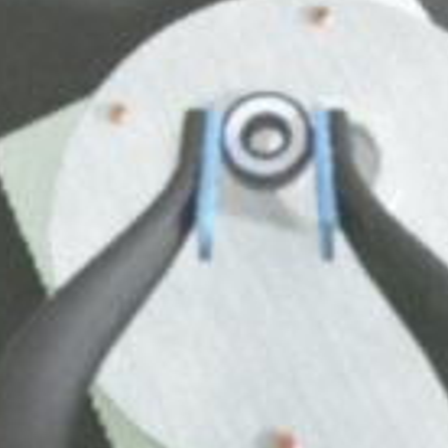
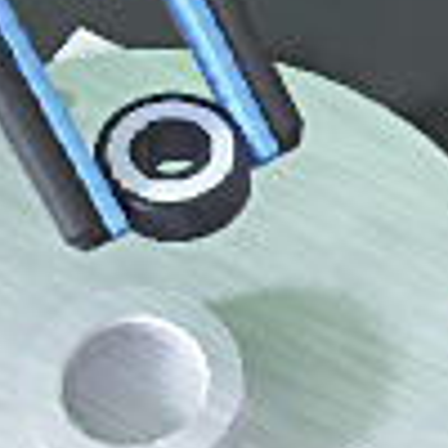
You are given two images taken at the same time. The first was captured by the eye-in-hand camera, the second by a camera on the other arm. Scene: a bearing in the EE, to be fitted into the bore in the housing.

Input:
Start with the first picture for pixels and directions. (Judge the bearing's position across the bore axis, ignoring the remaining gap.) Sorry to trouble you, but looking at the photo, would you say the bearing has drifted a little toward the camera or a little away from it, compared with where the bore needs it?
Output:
toward
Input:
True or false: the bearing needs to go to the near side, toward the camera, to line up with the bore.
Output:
False
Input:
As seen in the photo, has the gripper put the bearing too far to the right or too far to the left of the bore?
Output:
It has put it too far to the left.
